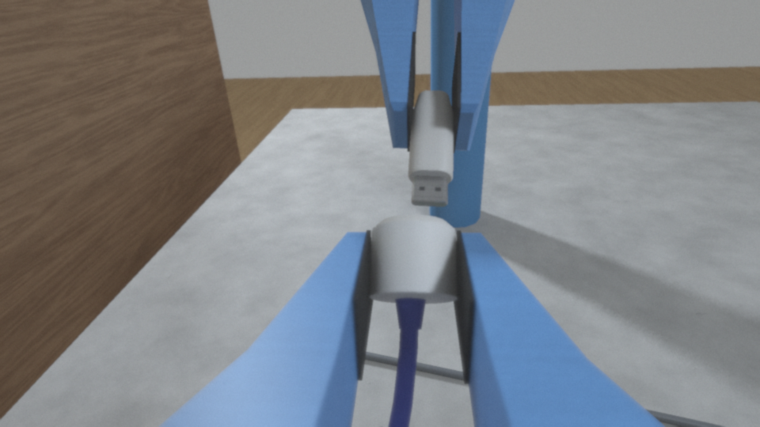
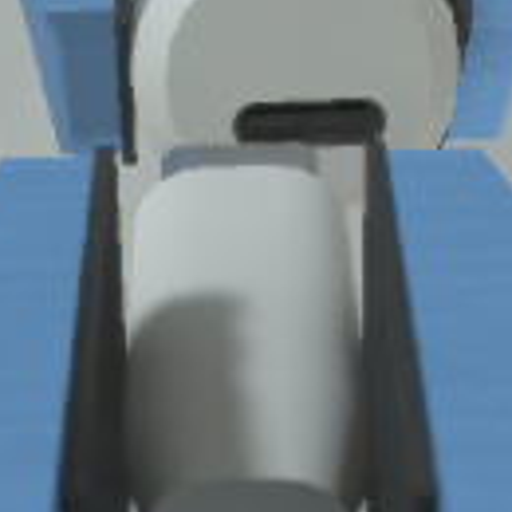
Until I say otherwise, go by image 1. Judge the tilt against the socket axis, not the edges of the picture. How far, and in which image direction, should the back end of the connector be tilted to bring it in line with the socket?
2.5° to the left
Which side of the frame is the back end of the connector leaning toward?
Right
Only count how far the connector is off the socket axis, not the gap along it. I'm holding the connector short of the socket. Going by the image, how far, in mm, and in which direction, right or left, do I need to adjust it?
4 mm, left
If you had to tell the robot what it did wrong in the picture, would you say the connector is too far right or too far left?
I'd say it's too far right.
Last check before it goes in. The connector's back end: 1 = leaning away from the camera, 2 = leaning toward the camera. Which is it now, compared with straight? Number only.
1
